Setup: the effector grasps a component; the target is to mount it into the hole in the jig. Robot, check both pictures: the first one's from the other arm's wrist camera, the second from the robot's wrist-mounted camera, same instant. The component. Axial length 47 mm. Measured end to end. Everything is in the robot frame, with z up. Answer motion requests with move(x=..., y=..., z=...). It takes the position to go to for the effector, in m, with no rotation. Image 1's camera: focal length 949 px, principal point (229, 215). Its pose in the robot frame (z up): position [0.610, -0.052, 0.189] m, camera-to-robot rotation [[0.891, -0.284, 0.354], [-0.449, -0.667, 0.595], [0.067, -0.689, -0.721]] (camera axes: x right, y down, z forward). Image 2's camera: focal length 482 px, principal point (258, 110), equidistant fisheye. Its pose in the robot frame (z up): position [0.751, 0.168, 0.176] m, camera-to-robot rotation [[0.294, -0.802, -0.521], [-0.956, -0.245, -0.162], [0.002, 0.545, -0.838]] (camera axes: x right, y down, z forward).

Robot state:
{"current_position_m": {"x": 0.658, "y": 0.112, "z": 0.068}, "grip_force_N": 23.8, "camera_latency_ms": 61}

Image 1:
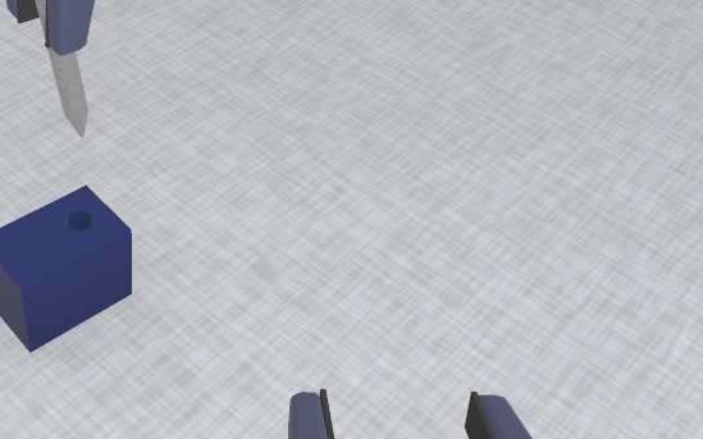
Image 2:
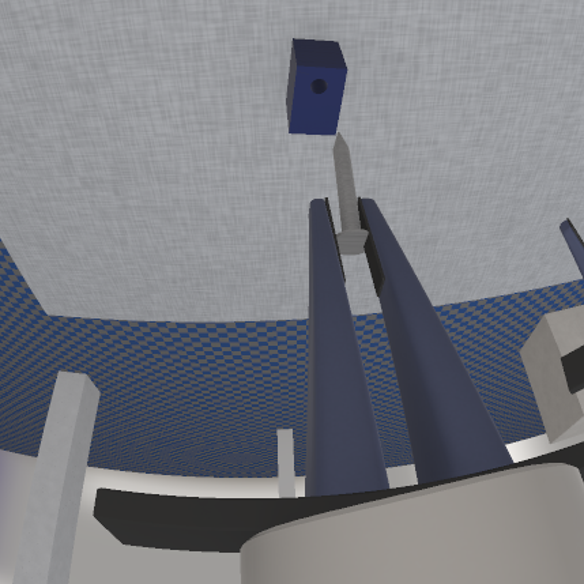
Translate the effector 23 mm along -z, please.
move(x=0.658, y=0.112, z=0.045)

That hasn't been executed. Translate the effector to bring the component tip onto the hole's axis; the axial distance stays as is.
move(x=0.657, y=0.116, z=0.068)
